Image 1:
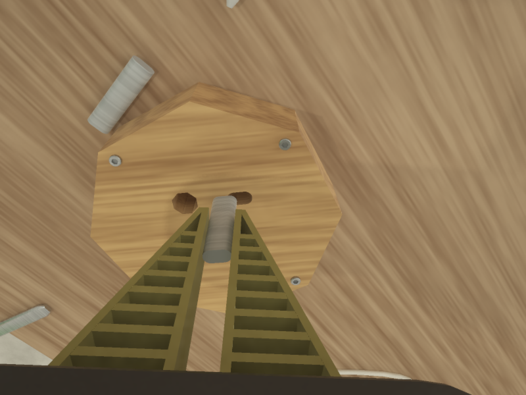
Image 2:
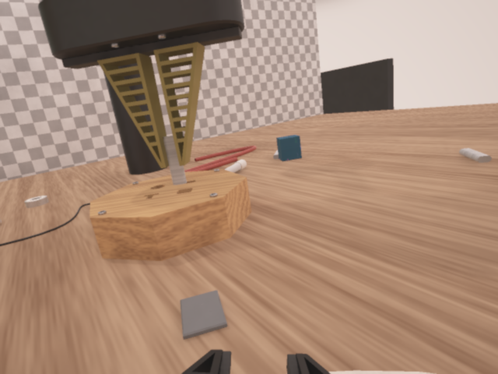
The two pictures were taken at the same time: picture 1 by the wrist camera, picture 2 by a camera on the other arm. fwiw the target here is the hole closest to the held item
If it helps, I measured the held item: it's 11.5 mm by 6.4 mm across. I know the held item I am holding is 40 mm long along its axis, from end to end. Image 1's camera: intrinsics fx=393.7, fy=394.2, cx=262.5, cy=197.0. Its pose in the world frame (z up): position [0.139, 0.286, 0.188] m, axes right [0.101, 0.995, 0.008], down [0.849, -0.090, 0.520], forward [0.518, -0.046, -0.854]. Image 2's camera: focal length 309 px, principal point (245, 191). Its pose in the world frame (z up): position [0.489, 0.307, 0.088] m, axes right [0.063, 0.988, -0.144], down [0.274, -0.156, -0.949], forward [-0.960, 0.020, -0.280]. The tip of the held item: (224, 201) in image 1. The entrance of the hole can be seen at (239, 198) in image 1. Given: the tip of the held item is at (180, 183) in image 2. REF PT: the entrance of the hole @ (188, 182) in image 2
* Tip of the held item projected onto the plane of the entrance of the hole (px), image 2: (180, 183)
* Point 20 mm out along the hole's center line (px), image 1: (237, 222)
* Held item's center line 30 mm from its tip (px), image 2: (172, 148)
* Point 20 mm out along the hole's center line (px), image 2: (184, 158)
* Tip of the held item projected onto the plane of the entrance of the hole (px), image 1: (224, 201)
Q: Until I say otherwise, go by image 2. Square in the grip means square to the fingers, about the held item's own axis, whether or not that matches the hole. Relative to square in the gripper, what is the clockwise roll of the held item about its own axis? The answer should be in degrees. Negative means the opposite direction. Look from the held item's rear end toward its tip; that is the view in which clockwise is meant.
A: -9
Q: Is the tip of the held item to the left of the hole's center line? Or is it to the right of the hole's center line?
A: Left
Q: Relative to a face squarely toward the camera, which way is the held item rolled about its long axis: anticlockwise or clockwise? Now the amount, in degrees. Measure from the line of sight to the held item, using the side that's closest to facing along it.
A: Unclear from this view: somewhere between 39° clockwise and 5° clockwise. A closer look or another angle would help.
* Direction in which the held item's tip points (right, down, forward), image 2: [0.14, 0.95, 0.28]
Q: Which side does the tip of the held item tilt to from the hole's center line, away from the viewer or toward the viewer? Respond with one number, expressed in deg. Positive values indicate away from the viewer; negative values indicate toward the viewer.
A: 0
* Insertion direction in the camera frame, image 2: [0.14, 0.95, 0.28]
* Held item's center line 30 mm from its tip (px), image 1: (219, 240)
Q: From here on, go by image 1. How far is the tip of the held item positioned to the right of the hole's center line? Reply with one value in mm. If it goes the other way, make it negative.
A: -6.8
